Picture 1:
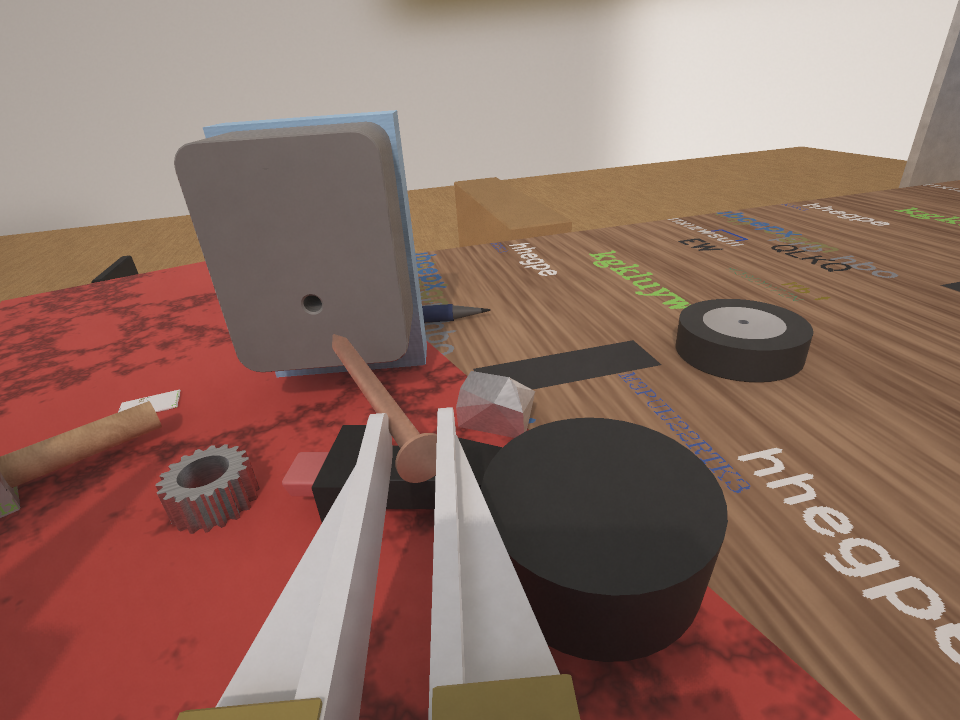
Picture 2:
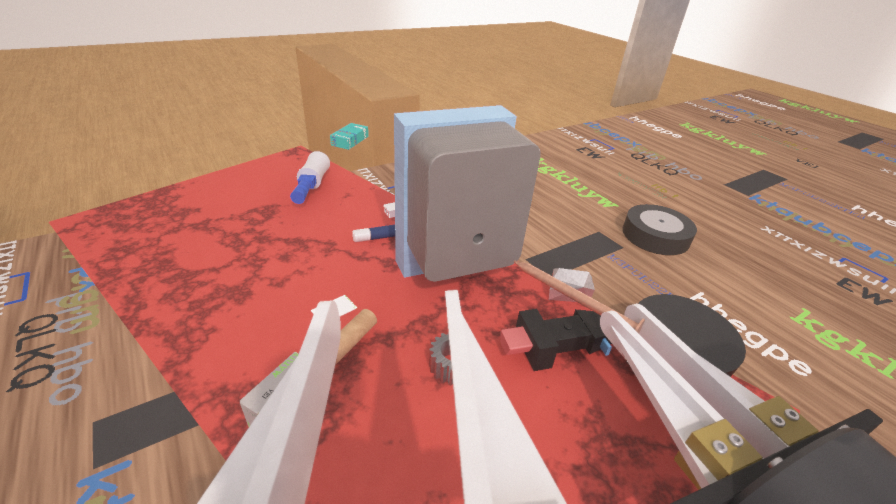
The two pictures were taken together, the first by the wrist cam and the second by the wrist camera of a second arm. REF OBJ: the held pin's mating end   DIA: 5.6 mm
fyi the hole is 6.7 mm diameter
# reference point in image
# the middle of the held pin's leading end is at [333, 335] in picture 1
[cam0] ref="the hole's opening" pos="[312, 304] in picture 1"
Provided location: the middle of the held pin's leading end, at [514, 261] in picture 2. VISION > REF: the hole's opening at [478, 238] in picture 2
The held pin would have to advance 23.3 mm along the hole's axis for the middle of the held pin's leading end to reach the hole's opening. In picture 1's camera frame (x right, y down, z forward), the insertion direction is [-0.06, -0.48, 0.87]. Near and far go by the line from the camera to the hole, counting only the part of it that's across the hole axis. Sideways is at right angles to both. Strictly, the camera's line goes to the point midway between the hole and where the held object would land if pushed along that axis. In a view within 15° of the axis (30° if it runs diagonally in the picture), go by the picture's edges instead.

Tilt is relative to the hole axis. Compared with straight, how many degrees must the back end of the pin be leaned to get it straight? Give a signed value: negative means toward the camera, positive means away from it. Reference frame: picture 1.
+15°

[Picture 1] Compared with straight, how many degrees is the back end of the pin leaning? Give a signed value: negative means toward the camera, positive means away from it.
-15°

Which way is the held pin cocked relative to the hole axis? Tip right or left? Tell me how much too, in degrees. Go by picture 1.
Left, 21°

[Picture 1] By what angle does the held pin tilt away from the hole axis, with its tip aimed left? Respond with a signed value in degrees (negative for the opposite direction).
21

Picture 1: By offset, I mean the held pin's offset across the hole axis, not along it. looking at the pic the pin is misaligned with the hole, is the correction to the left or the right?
to the left

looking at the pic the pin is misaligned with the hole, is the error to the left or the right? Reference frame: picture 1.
to the right
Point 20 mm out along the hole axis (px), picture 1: [298, 327]
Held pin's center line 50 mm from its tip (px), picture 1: [384, 405]
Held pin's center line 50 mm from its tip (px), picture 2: [592, 304]
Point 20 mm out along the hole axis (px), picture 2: [493, 258]
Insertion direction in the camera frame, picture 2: [-0.37, -0.57, 0.73]
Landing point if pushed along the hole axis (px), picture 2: [495, 238]
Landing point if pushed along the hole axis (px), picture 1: [345, 307]
